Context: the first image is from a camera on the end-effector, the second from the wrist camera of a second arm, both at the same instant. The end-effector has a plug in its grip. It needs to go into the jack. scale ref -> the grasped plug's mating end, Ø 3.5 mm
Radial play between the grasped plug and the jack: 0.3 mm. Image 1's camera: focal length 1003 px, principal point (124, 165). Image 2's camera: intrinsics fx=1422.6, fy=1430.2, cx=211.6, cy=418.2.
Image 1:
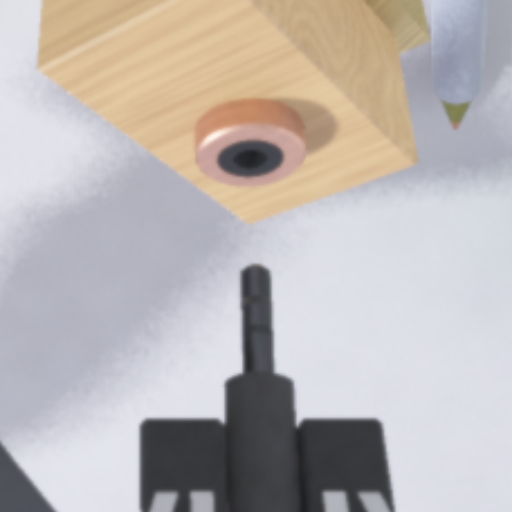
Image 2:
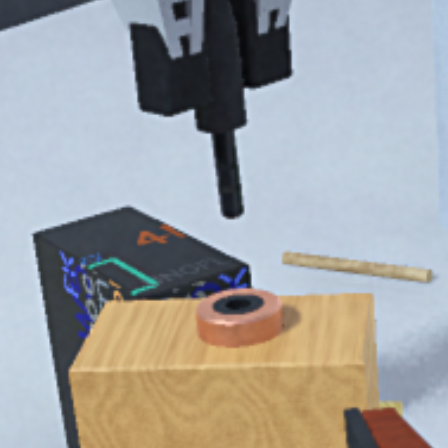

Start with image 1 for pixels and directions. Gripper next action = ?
Shift the plug 1.0 mm toward the viewer. Then push it straight in.
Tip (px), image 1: (255, 268)
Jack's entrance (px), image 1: (250, 158)
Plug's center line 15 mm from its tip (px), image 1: (259, 393)
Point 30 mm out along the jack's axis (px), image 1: (267, 394)
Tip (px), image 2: (233, 216)
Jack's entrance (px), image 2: (238, 304)
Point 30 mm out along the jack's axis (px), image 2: (219, 113)
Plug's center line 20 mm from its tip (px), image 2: (216, 84)
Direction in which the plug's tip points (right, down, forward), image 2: [0.12, 0.87, 0.47]
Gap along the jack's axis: 14.6 mm
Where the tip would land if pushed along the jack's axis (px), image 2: (241, 306)
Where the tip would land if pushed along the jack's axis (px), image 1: (248, 163)
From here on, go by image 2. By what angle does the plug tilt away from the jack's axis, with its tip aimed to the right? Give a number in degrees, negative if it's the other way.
1
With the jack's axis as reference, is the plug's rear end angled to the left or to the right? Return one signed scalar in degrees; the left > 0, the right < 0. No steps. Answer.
1
